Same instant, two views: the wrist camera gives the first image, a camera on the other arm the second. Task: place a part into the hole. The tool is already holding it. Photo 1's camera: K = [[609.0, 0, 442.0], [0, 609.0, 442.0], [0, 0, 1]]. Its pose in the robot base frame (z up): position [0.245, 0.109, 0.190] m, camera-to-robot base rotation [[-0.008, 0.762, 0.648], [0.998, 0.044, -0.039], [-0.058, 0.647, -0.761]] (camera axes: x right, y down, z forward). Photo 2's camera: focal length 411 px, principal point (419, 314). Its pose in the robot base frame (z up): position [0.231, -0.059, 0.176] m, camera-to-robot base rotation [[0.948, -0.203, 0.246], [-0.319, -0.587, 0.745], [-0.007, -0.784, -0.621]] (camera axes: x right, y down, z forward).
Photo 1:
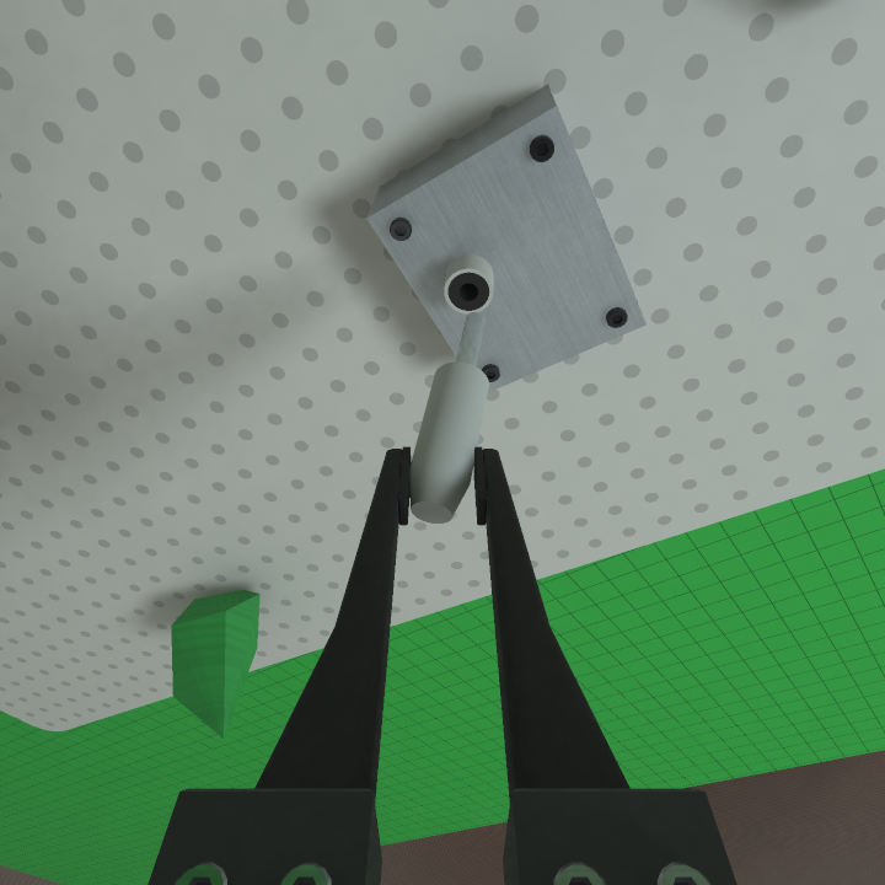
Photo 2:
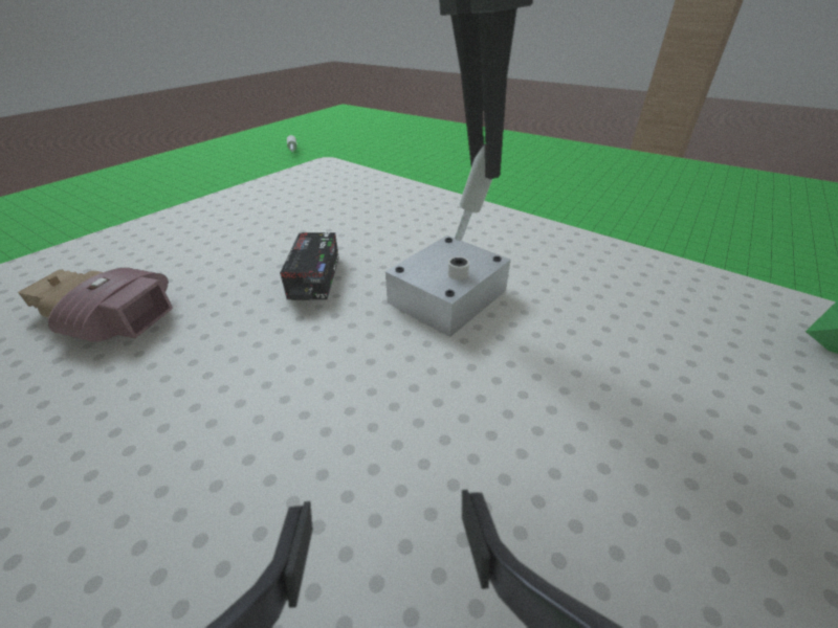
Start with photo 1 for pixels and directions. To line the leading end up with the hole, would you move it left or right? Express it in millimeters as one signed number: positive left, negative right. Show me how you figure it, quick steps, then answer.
Leading end at (476, 317), hole at (468, 292)
Gap along the axis ≈ 12.1 mm
Pushed straight in, it lands at (477, 290)
Its miss has a component of 8.3 px right
Scale that way ≈ 4.53 px/mm
Offset = 8.3 / 4.53 = 1.8 mm
Answer: 1.8
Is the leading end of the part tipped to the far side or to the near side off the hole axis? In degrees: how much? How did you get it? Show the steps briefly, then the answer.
If it were straight, the part would be seen about 29° from end-on
It's seen about 42° from end-on
Its rear end leans 42 - 29 = 13° to the far side, so its leading end points to the near side
Answer: 13° to the near side
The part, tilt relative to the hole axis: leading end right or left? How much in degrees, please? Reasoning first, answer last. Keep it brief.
Leading end at (476, 317)
30 mm back along its center line: (450, 431)
If it were straight, that would be at (473, 405)
The difference has a component of 22.3 px left
At about 5.79 px/mm, that's 22.3 / 5.79 = 3.9 mm
Its rear end leans asin(3.9 / 30) = 7° that way, so its leading end points right
Answer: 7° right
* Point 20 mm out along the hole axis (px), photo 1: (466, 338)
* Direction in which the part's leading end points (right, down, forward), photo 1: [0.19, -0.79, 0.58]
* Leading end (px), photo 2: (458, 239)
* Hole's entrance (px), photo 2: (458, 261)
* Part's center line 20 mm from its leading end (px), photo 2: (471, 203)
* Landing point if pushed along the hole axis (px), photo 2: (456, 260)
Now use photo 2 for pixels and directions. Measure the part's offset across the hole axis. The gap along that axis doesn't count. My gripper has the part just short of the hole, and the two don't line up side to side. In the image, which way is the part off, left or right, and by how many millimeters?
Left, 1.1 mm
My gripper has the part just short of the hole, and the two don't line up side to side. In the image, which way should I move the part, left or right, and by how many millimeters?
Right, 1.1 mm
